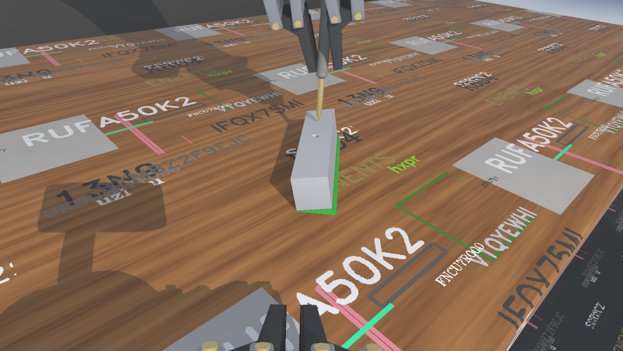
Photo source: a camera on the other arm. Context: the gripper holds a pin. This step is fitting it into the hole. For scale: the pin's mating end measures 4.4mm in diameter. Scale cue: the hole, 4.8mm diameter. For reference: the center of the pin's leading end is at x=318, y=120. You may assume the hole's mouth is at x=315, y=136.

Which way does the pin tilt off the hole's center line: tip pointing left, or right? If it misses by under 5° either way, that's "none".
Left
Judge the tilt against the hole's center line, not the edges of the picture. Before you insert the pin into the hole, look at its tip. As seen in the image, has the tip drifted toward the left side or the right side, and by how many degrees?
The left side, 12 degrees
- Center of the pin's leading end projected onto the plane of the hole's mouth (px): x=318, y=122
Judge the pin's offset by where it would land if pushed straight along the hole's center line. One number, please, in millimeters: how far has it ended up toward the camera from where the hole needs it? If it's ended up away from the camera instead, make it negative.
-23.1 mm
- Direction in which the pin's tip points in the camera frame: [-0.06, 0.89, 0.45]
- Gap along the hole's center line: 1.3 mm
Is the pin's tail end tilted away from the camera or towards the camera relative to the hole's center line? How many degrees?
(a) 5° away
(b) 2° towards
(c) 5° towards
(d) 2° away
a
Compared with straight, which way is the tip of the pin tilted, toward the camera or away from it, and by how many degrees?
Toward the camera, 5°
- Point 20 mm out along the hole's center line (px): x=311, y=111
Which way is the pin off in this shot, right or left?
It's off to the right.
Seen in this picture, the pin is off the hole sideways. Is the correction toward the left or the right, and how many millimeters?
Toward the left, 4.1 mm
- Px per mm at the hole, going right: 1.3
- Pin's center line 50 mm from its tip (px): x=323, y=55
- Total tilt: 13°
